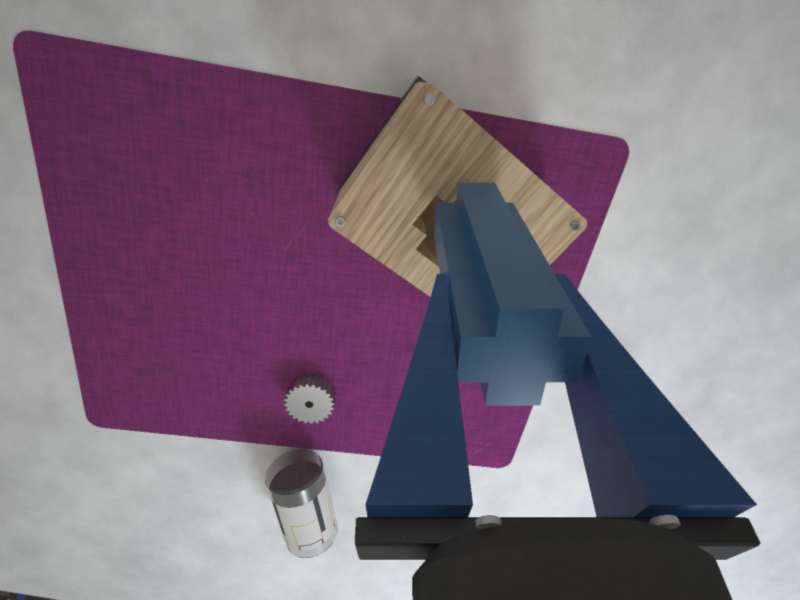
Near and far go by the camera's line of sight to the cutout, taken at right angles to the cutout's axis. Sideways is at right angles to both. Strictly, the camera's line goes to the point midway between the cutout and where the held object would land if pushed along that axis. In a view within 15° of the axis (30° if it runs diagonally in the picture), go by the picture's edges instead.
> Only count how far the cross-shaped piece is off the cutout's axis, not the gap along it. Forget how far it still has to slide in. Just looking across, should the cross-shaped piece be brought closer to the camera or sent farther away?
farther away

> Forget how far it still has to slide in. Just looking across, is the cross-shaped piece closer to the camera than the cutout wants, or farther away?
closer

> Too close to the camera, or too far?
Too close.

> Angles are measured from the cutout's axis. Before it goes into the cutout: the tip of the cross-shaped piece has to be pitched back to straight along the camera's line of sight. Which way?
Away from the lens

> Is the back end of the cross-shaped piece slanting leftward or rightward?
It slants leftward.

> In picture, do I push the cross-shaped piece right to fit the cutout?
No

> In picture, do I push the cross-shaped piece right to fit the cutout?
No
